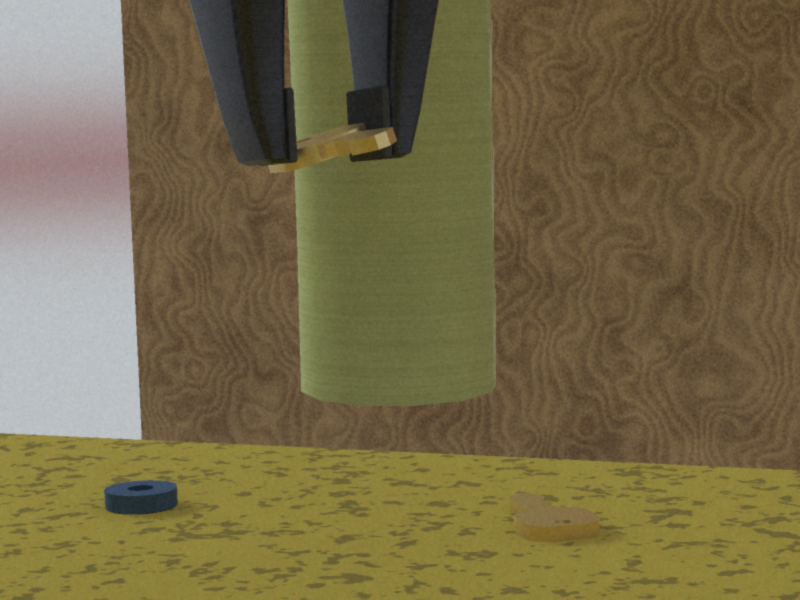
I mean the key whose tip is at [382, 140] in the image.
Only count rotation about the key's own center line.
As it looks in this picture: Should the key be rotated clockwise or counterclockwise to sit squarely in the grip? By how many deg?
16° clockwise
